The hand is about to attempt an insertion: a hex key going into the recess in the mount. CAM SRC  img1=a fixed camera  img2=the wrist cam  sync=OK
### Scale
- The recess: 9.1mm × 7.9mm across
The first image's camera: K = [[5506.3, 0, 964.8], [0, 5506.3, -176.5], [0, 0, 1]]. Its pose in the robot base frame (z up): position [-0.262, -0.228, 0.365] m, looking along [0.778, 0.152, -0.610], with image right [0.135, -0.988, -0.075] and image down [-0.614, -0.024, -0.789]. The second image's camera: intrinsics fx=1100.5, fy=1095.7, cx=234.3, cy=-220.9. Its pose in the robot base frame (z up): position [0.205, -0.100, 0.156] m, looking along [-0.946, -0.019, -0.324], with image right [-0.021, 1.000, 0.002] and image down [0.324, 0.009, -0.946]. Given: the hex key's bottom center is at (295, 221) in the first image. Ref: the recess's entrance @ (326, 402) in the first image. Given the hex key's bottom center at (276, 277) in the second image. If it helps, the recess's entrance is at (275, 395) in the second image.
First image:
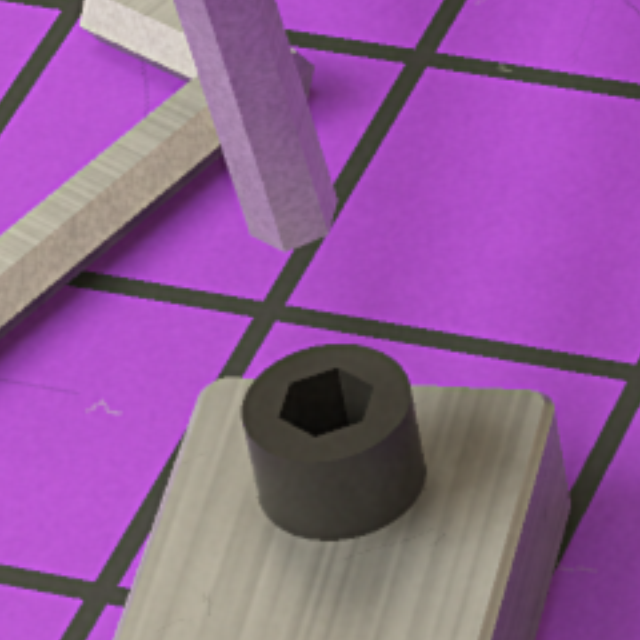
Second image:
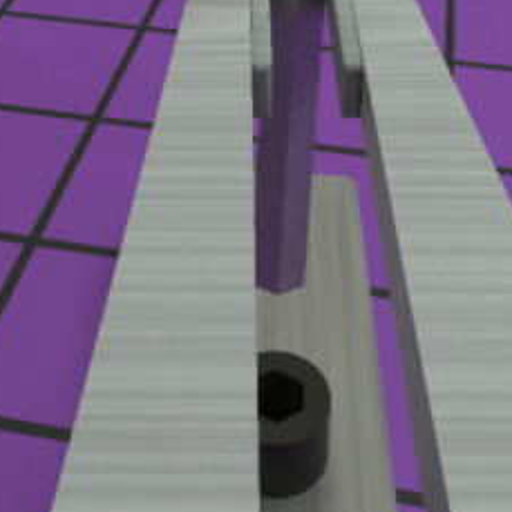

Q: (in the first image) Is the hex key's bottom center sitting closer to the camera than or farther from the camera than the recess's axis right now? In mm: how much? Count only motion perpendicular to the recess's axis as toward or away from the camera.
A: Farther, 0.5 mm
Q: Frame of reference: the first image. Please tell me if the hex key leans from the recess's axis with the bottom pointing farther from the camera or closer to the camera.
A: Farther
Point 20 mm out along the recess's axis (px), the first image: (293, 238)
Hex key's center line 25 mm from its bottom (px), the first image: (232, 24)
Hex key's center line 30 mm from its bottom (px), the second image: (289, 73)
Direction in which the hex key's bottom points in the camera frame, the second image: [-0.05, 0.97, 0.23]
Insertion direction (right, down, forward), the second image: [0.00, 0.95, 0.32]
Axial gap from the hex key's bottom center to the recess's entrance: 21.4 mm
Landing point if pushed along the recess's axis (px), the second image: (274, 399)
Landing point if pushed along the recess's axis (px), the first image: (330, 397)
